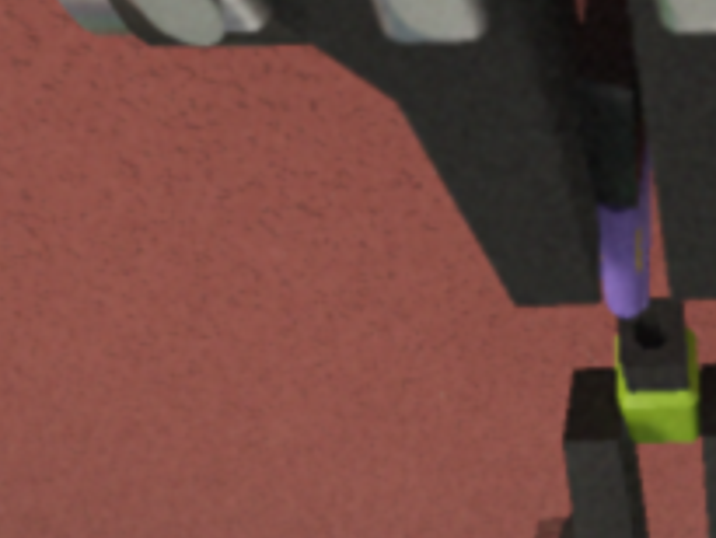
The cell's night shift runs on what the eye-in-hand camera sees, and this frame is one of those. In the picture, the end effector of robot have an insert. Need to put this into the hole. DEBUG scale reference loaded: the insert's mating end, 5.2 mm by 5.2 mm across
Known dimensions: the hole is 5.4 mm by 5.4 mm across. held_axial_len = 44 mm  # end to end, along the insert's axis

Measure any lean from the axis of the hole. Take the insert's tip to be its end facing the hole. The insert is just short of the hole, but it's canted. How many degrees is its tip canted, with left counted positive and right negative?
+4°
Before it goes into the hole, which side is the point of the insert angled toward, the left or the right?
It's angled toward the left.
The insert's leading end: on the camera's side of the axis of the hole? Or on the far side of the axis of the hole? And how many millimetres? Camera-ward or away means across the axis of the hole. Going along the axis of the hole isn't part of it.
Camera's side, 0.4 mm
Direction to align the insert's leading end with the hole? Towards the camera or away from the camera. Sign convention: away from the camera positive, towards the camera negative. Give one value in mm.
0.4
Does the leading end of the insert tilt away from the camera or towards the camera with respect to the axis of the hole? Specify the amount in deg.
Away, 8°
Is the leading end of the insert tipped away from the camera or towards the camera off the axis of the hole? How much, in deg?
Away, 8°
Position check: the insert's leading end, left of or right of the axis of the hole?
Left
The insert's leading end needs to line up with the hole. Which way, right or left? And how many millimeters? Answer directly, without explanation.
Right, 1.8 mm
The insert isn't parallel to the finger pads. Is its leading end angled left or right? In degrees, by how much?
Left, 5°
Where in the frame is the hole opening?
[651, 331]
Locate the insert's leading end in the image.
[630, 293]
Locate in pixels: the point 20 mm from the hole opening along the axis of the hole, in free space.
[633, 236]
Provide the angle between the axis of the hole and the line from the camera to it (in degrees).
31°
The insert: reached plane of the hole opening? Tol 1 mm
No
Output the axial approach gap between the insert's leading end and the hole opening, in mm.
10.2 mm
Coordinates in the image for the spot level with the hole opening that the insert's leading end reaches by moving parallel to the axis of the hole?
[639, 336]
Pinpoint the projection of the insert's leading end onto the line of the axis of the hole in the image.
[643, 287]
